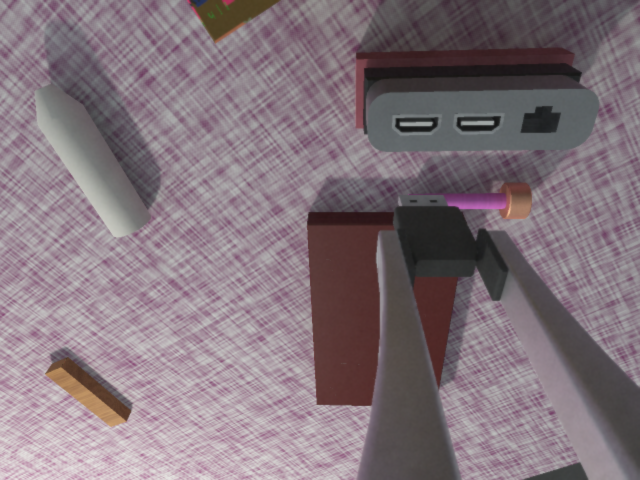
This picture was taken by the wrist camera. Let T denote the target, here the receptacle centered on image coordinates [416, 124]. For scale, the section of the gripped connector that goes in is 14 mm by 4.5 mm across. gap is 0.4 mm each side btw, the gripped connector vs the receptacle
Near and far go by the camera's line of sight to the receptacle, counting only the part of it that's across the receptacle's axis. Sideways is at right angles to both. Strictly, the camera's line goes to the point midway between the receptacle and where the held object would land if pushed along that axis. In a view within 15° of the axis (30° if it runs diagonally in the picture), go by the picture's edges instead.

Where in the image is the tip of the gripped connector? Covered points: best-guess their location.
(420, 201)
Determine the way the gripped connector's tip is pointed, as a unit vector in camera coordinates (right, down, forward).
[0.00, -0.55, 0.83]
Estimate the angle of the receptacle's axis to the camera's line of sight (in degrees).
21
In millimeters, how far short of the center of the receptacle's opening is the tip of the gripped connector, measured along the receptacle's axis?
28.1 mm
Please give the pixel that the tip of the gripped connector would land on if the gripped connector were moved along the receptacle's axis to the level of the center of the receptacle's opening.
(410, 164)
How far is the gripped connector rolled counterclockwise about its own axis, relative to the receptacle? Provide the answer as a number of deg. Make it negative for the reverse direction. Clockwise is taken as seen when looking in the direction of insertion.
-2
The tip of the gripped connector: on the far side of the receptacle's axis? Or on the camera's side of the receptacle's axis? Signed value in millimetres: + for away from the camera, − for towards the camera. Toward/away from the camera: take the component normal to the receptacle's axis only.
13.7
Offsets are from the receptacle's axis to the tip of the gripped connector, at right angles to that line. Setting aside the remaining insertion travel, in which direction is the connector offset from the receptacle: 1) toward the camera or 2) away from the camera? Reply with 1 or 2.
2
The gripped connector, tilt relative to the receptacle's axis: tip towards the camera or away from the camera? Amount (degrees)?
1° towards
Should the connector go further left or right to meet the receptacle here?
right
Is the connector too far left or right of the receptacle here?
left
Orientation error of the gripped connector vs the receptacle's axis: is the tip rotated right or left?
left
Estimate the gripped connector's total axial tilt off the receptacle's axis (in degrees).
3
